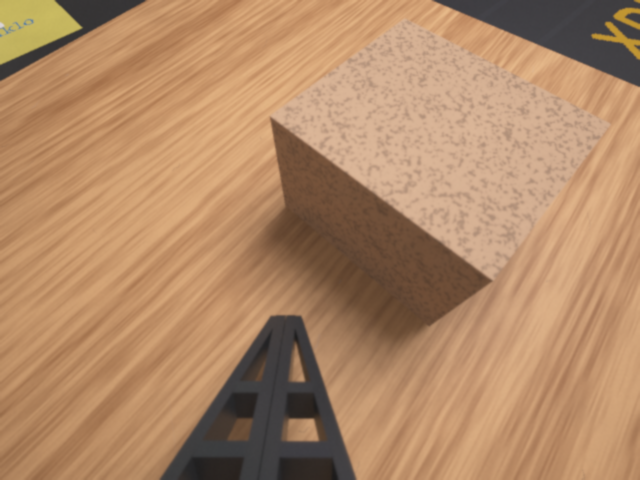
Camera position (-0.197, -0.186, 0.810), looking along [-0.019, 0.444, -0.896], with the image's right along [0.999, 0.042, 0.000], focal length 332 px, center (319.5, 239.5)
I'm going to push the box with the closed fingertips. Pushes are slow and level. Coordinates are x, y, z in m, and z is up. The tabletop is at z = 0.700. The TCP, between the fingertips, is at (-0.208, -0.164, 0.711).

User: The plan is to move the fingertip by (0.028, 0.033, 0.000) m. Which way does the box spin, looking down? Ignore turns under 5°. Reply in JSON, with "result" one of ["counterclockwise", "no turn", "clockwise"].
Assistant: {"result": "no turn"}

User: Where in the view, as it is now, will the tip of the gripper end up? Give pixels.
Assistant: (378, 226)
